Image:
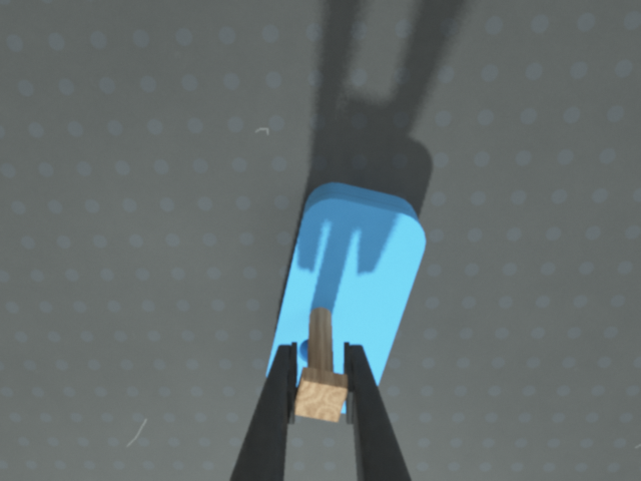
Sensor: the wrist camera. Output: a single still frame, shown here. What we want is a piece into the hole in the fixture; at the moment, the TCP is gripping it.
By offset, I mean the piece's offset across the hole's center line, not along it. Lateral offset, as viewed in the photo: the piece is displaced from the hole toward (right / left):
Right
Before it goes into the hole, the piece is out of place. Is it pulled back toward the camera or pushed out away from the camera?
Pulled back
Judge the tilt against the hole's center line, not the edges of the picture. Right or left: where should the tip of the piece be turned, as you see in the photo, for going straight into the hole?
right
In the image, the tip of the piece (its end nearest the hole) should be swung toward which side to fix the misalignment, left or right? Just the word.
right
